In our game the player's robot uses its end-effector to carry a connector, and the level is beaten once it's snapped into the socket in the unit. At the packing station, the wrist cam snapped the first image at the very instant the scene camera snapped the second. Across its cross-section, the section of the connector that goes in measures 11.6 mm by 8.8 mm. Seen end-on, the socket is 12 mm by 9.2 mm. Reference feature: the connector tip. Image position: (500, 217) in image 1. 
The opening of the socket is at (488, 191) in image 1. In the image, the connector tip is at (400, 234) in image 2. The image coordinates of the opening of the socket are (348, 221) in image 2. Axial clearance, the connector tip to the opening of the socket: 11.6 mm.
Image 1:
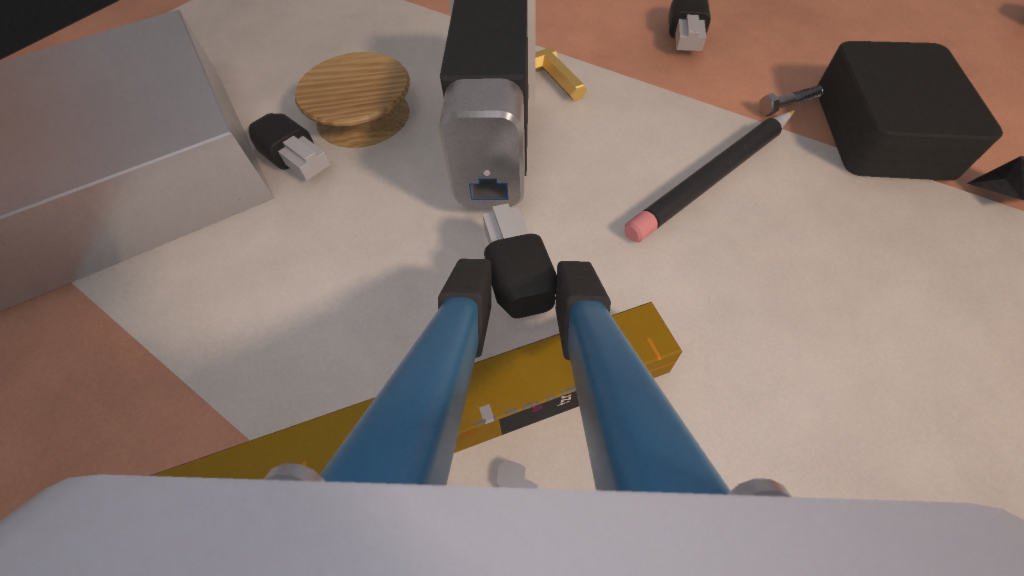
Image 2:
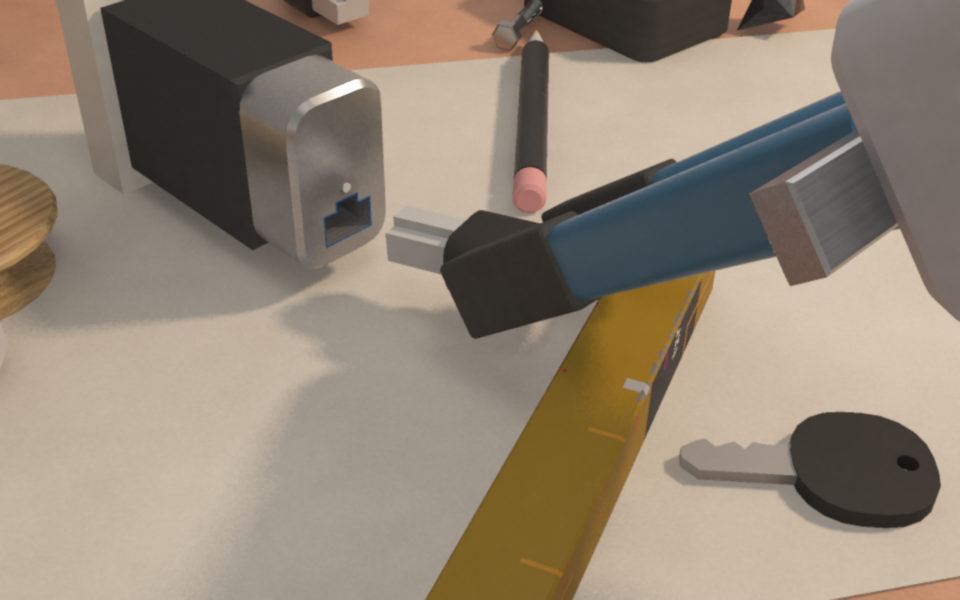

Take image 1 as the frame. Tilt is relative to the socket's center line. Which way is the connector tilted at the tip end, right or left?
Left
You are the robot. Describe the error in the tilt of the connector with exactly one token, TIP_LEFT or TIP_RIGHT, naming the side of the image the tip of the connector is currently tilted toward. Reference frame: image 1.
TIP_LEFT
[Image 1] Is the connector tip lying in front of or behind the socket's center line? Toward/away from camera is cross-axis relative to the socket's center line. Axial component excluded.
in front
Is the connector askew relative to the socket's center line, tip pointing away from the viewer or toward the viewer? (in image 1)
away
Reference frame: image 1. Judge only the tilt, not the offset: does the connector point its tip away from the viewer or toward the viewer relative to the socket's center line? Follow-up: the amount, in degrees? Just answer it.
6° away
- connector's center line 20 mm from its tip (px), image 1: (517, 263)
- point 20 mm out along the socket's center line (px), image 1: (485, 238)
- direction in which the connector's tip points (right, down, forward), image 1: [-0.26, -0.76, 0.59]
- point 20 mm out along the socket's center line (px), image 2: (412, 260)
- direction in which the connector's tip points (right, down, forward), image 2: [-0.88, -0.23, 0.41]
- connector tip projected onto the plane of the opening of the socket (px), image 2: (364, 212)
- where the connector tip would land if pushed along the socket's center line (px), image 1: (502, 190)
